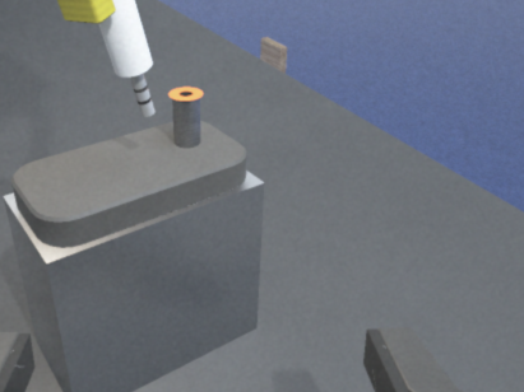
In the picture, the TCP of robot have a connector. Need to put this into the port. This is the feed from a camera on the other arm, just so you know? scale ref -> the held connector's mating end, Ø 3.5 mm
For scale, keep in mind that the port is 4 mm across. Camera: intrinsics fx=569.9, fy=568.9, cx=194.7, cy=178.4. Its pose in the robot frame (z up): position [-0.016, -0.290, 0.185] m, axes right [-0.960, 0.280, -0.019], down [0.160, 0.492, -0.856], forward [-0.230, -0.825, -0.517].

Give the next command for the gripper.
Swing the connector's top 11° right and 8° farther from the camera, pivoting on its tip. Shift the connector 10.1 mm right and 13.7 mm farther from the camera. Then push it straight in.

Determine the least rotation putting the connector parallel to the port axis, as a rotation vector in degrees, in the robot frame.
[5, -13, 0]

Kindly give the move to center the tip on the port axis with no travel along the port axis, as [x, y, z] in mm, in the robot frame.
[-12.9, -11.1, 0.0]

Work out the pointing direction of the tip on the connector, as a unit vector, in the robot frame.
[-0.22, -0.09, -0.97]

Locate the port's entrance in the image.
[185, 93]

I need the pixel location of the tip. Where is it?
[148, 114]

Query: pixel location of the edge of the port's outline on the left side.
[178, 94]

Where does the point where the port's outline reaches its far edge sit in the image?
[185, 91]

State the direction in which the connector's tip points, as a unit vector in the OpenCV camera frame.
[0.21, 0.75, 0.63]

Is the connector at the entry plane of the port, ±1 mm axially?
Yes

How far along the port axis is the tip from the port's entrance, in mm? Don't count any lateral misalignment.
0.4 mm

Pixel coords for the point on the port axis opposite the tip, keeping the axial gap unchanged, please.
[185, 92]

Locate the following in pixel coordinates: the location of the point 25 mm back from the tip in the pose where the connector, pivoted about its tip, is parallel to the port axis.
[142, 16]

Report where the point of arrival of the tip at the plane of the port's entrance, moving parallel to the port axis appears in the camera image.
[148, 116]

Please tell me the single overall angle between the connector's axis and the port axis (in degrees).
14°
